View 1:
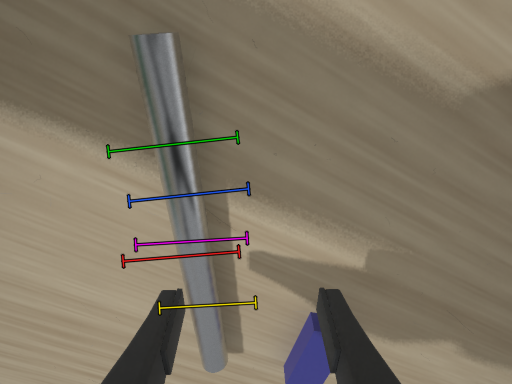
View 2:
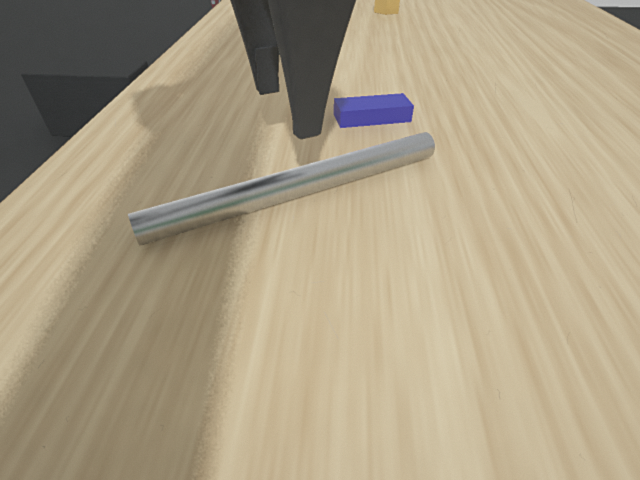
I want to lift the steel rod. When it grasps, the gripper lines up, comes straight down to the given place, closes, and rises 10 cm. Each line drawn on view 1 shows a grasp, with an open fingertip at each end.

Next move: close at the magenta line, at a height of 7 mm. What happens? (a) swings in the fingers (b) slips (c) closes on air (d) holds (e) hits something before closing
d
